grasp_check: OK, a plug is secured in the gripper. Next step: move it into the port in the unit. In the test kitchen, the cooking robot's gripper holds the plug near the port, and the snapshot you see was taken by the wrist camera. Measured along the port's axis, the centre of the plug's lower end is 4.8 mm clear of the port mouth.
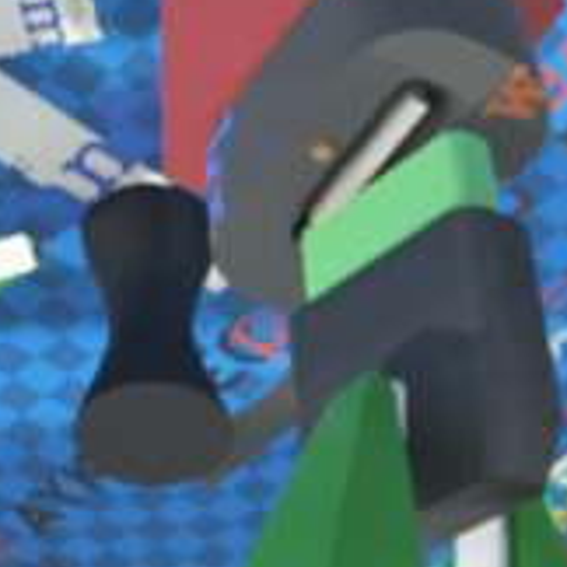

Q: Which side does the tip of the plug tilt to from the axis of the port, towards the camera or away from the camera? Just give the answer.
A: towards
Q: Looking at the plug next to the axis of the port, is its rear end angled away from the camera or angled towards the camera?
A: away
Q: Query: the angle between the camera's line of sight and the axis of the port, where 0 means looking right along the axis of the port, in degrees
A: 40.1
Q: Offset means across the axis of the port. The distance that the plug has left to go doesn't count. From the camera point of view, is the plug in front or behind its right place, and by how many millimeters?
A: In front, 0.9 mm
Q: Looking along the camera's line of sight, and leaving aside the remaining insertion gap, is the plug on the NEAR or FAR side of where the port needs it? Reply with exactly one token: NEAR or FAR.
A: NEAR
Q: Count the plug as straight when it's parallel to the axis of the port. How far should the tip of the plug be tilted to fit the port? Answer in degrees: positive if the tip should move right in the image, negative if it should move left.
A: -2.5°
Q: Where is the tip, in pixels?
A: (392, 191)
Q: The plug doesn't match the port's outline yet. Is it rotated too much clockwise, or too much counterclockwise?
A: It's rotated too much clockwise.
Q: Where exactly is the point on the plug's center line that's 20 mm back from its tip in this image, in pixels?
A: (415, 362)
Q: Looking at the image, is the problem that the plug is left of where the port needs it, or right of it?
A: It's right of it.
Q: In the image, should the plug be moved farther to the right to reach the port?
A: No
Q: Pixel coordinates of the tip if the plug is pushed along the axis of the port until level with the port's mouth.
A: (386, 162)
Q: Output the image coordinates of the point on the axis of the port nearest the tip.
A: (374, 201)
